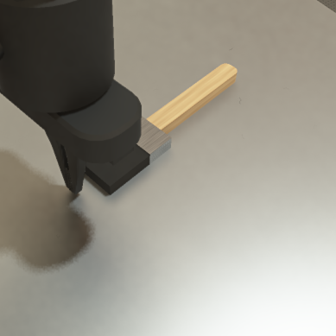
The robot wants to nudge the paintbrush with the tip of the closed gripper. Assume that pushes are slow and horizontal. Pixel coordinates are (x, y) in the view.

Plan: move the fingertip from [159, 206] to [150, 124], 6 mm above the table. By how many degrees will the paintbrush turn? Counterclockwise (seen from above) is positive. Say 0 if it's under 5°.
-11
